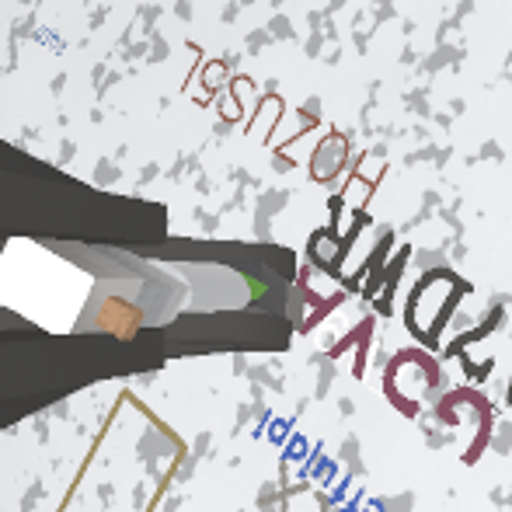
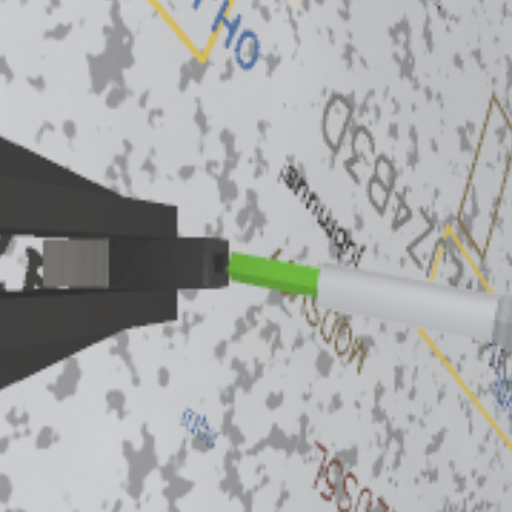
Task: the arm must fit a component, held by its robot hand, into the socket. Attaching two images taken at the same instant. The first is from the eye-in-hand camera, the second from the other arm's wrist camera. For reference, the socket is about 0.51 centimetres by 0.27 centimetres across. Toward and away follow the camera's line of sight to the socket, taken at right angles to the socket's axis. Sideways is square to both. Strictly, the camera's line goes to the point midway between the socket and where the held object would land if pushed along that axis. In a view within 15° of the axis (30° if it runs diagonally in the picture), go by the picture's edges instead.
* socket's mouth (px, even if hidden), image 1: (229, 283)
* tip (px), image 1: (251, 286)
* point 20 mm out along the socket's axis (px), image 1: (179, 255)
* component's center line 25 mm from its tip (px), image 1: (192, 286)
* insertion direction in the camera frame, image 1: [0.37, 0.16, 0.92]
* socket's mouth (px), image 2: (219, 263)
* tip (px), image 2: (231, 267)
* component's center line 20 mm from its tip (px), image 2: (376, 296)
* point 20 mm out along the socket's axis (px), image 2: (369, 263)
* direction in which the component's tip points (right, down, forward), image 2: [-0.93, -0.18, 0.33]
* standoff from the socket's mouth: 0 mm
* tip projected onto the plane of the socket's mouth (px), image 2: (228, 267)
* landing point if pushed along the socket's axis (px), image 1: (252, 287)
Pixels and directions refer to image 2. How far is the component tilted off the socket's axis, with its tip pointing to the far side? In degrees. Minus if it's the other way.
-1
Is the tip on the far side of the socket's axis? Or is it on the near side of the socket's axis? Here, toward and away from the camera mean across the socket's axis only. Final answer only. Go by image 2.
far side
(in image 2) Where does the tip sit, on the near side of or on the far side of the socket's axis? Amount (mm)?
4 mm to the far side
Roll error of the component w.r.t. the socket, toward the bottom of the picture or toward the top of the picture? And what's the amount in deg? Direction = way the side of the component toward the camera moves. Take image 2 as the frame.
28° up
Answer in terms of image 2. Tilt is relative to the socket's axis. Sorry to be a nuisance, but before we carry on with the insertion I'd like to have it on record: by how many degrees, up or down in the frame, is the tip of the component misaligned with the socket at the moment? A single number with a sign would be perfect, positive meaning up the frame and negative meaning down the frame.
+10°
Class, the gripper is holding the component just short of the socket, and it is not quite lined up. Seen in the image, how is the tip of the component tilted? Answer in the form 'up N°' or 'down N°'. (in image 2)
up 10°
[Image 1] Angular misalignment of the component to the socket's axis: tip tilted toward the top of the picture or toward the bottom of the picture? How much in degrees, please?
9° up
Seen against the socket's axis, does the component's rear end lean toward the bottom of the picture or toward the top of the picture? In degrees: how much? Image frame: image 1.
9° down
